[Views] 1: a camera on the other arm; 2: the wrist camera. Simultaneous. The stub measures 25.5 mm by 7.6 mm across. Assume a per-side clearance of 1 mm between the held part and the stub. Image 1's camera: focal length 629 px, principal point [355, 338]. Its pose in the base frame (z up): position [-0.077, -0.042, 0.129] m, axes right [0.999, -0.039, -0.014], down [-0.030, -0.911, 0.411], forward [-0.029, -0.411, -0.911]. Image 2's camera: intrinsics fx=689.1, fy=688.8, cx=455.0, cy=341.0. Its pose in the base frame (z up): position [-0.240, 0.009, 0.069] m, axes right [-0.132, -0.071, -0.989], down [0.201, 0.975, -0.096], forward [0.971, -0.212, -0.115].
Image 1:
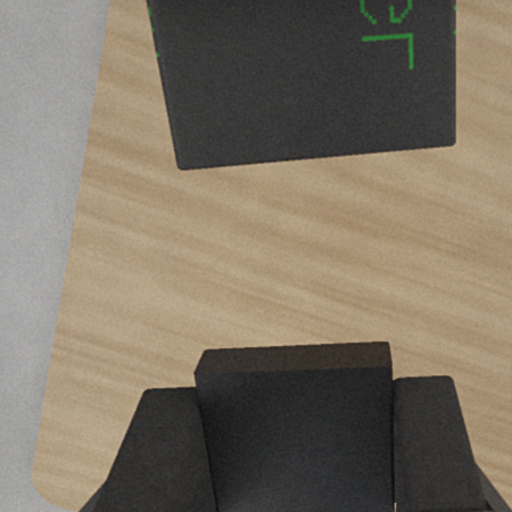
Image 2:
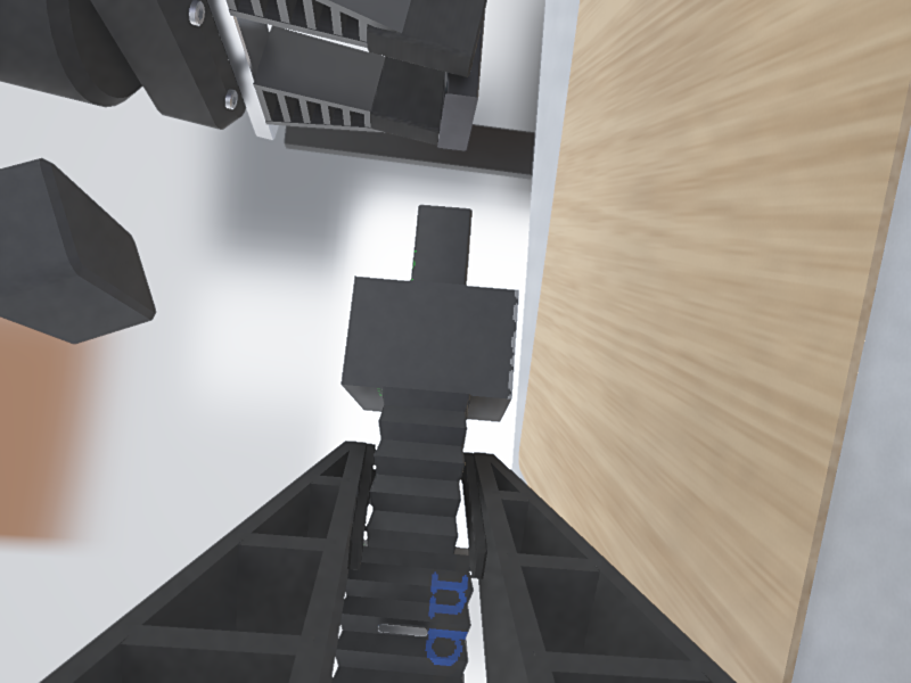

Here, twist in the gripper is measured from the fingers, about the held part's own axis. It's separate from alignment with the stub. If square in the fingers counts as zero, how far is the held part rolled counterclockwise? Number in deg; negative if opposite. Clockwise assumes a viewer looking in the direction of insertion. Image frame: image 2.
6
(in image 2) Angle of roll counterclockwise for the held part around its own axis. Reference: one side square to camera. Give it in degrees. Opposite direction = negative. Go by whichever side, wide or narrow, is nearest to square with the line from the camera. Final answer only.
3
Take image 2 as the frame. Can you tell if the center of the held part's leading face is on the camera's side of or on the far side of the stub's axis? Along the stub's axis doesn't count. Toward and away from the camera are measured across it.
far side
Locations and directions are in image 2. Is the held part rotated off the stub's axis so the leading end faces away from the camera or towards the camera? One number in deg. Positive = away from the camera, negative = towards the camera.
2
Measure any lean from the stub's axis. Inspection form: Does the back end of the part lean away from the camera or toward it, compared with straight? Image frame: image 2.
The back end leans 2° toward the camera.
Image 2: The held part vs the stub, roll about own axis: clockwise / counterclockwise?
counterclockwise
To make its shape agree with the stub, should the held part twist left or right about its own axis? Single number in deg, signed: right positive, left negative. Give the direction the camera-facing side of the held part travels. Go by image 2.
6
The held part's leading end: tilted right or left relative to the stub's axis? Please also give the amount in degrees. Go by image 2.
0 degrees
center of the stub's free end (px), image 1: [294, 357]
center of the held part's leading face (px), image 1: [316, 150]
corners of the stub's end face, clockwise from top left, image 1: [204, 349], [389, 340], [393, 365], [192, 374]
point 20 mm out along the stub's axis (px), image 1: [281, 207]
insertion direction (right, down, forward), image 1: [0.04, 0.91, 0.42]
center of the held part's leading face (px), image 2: [446, 232]
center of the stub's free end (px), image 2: [456, 124]
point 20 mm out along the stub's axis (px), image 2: [449, 200]
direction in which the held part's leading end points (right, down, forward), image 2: [0.09, -0.97, 0.24]
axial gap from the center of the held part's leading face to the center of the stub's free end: 0.026 m
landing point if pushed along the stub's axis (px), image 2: [454, 133]
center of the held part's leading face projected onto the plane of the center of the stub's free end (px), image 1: [329, 355]
